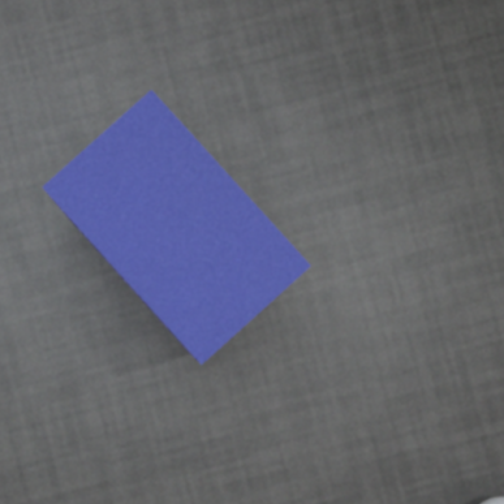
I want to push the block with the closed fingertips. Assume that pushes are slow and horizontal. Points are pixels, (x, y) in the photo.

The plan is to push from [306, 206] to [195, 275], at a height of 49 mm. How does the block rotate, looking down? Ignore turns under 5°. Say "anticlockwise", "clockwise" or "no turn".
clockwise
